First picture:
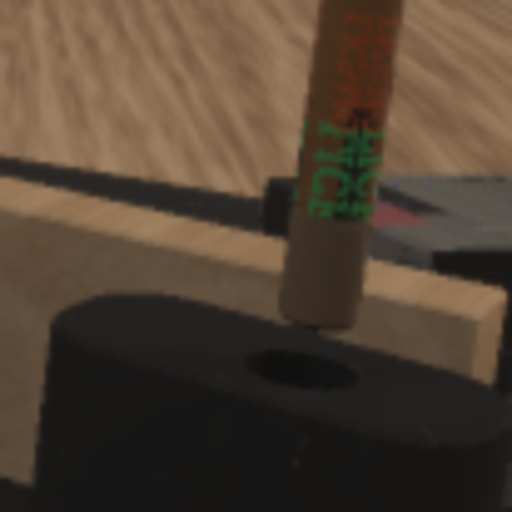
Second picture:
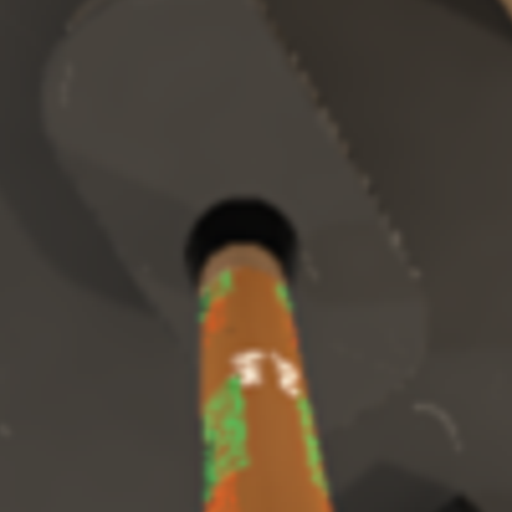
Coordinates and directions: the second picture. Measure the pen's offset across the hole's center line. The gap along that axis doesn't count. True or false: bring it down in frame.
False
